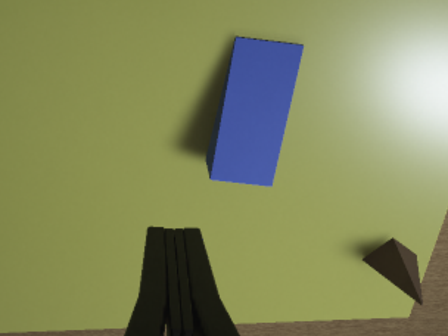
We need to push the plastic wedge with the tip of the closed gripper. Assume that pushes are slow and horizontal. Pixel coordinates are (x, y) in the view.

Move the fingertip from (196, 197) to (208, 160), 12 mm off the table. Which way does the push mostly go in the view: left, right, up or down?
up

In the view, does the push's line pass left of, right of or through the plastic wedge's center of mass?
Left of it

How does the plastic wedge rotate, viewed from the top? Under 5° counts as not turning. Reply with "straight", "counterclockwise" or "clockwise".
clockwise
